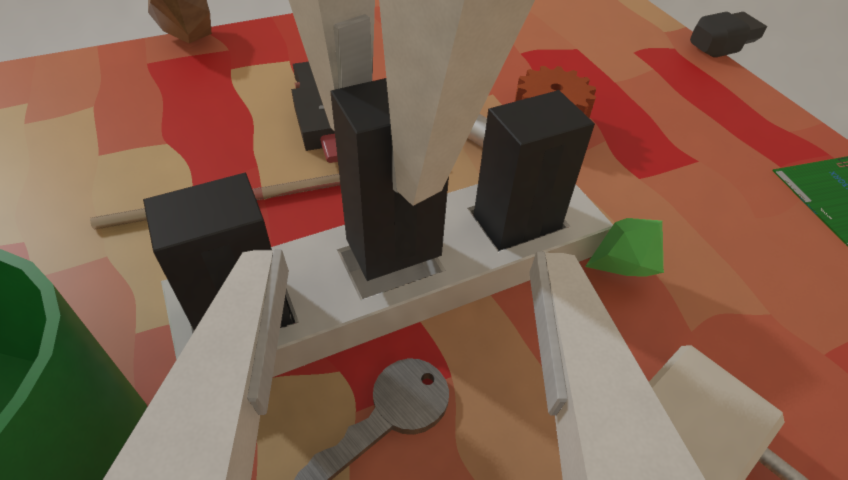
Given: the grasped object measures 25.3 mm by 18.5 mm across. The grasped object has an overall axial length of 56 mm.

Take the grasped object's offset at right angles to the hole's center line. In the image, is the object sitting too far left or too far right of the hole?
Right

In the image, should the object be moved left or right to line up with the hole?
Left

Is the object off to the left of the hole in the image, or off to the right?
It's off to the right.

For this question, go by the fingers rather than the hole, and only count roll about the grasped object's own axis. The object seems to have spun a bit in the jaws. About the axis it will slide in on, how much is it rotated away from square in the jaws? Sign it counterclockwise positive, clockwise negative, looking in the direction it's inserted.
-13°

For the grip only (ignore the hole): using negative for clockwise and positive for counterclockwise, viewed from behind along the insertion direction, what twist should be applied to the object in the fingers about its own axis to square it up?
13°
